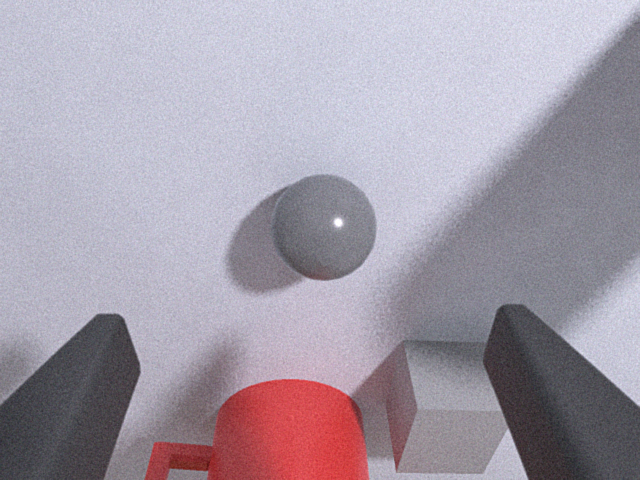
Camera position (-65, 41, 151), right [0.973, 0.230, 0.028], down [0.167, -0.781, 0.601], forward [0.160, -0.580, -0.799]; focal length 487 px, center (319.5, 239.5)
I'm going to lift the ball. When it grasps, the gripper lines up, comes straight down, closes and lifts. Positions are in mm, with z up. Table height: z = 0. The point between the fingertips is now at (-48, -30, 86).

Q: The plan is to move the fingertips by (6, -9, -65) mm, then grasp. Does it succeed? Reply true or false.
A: true
